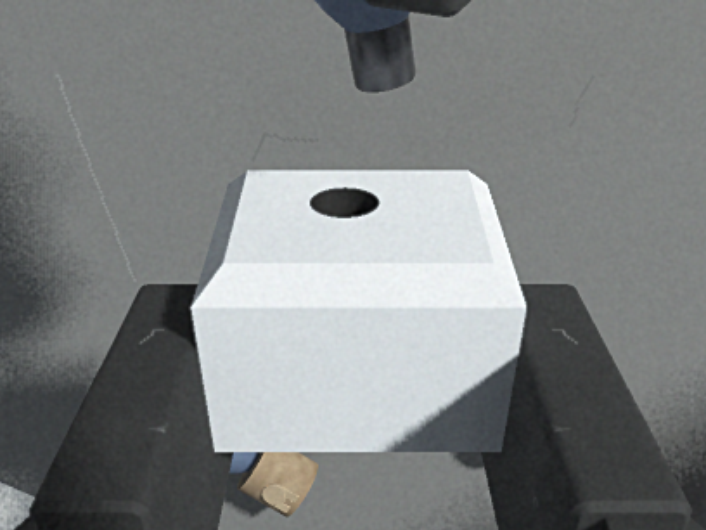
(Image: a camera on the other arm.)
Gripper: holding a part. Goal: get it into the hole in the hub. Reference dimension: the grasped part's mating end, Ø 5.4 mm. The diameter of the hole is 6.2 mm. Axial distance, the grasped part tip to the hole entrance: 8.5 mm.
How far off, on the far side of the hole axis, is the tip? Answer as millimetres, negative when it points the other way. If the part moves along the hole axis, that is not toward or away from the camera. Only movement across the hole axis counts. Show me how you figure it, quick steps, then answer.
Tip at (385, 80), hole at (344, 202)
Gap along the axis ≈ 8.5 mm
Pushed straight in, it lands at (382, 175)
Its miss has a component of 26.9 px away from the camera
Scale that way ≈ 4.65 px/mm
Offset = 26.9 / 4.65 = 5.8 mm
=> 5.8
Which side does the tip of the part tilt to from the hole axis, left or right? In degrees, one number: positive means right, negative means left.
11
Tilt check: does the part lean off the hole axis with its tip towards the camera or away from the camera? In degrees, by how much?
2° away
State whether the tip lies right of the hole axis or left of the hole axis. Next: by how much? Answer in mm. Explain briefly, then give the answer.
Tip at (385, 80), hole at (344, 202)
Gap along the axis ≈ 8.5 mm
Pushed straight in, it lands at (382, 175)
Its miss has a component of 38.0 px right
Scale that way ≈ 10.98 px/mm
Offset = 38.0 / 10.98 = 3.5 mm
=> 3.5 mm right
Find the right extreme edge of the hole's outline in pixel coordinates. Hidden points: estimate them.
(379, 202)
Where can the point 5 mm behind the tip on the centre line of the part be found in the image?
(375, 18)
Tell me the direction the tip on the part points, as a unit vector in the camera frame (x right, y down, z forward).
[0.19, 0.73, 0.66]
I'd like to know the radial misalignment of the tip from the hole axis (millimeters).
6.7
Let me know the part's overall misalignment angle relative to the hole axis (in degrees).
11
